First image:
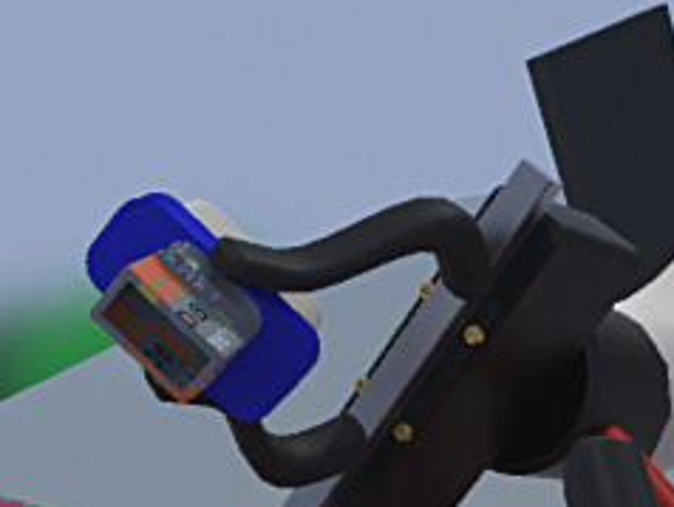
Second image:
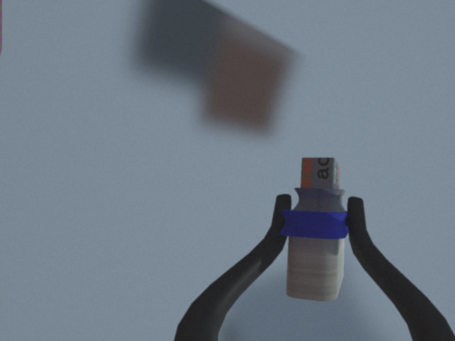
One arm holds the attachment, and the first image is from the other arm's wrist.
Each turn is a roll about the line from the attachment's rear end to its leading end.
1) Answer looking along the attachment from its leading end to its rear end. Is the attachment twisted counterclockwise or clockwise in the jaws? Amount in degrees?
Clockwise, 10°
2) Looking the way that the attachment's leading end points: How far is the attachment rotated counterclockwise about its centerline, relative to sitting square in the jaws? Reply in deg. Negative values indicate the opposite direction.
10
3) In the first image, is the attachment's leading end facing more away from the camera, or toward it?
Toward
